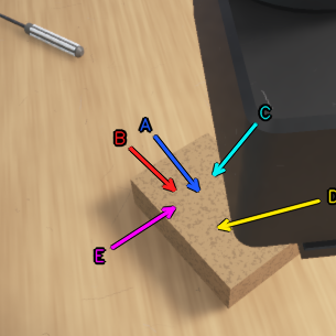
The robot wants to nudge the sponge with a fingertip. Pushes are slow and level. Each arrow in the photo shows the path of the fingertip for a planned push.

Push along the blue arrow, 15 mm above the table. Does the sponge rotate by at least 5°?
No
